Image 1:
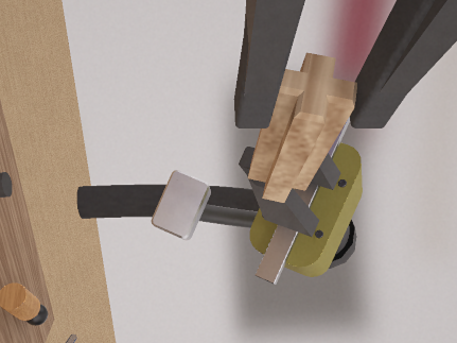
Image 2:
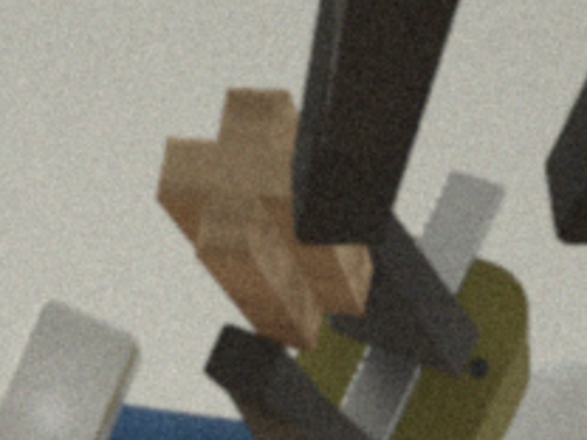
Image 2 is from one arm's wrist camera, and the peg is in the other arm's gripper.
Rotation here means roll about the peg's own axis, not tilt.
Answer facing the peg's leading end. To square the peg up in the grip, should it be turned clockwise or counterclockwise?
clockwise

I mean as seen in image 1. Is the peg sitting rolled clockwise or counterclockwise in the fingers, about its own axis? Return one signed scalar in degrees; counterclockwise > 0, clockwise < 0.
-14

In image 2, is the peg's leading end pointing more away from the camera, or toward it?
toward
